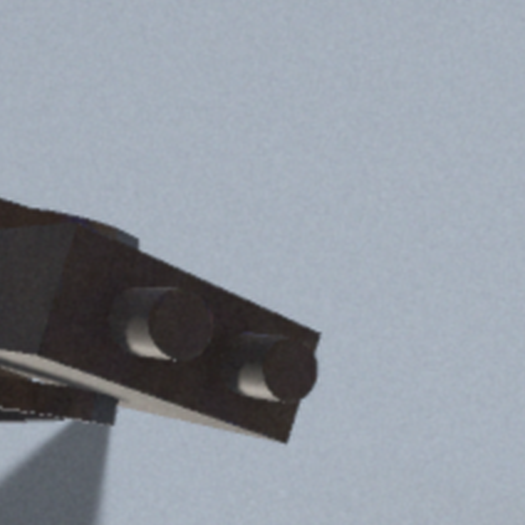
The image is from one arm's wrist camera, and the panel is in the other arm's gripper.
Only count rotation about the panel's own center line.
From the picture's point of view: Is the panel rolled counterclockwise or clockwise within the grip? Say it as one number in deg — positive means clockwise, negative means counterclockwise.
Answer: 8
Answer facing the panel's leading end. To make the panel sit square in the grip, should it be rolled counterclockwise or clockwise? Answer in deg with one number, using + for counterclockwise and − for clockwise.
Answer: 8
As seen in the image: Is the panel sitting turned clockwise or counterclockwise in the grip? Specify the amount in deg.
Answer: 8° clockwise
